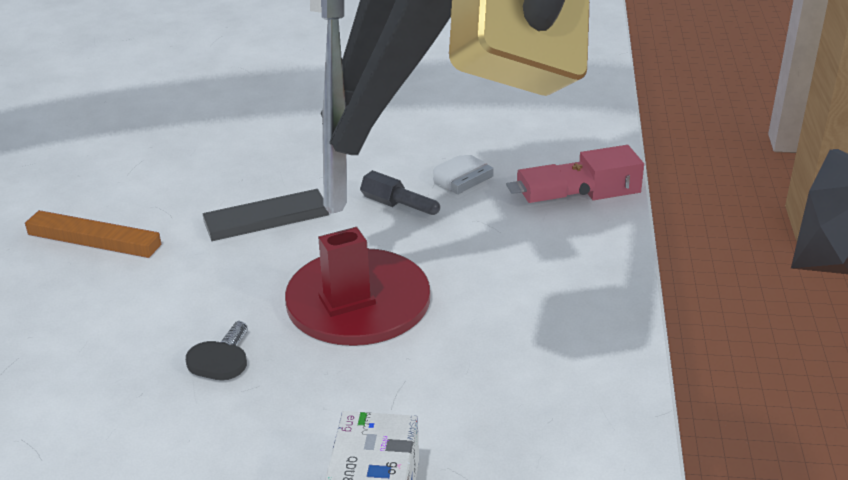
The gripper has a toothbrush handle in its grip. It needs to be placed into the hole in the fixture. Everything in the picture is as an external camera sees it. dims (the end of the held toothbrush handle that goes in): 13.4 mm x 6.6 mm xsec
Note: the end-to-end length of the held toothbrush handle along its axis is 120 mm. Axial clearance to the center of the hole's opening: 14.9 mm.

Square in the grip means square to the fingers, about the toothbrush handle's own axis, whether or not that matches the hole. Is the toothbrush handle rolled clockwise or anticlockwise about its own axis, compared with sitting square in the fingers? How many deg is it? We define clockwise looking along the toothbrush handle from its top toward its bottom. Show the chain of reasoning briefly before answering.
Across its bottom, its midline runs from [329, 213] to [341, 209]
Square in the fingers, that would run from [327, 211] to [343, 210]
So it's rolled about 30° anticlockwise
Answer: 30° anticlockwise
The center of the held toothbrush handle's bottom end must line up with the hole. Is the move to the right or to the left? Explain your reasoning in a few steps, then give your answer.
Bottom at [335, 211], hole at [342, 238]
Gap along the axis ≈ 14.9 mm
Pushed straight in, it lands at [337, 236]
Its miss has a component of 4.8 px to the left
Scale that way ≈ 2.0 px/mm
Offset = 4.8 / 2.0 = 2.4 mm
Answer: right
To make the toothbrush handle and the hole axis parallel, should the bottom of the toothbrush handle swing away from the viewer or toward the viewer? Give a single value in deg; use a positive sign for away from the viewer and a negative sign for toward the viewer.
+16
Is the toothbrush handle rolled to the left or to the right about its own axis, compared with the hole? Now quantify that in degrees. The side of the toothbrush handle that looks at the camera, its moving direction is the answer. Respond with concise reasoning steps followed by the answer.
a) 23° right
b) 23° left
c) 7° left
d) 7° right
Across its bottom, its midline runs from [329, 213] to [341, 209]
Matched to the hole, that would run from [327, 212] to [343, 210]
So it's rolled about 23° to the right
Answer: a
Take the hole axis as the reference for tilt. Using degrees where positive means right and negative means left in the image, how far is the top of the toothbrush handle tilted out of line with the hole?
4°
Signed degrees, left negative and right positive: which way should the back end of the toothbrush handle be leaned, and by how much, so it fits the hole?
-4°
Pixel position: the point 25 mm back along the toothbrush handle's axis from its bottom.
[334, 162]
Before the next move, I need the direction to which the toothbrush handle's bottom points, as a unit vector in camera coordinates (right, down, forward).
[-0.01, 0.95, 0.32]
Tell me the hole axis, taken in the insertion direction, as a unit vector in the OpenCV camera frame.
[0.02, 0.82, 0.57]
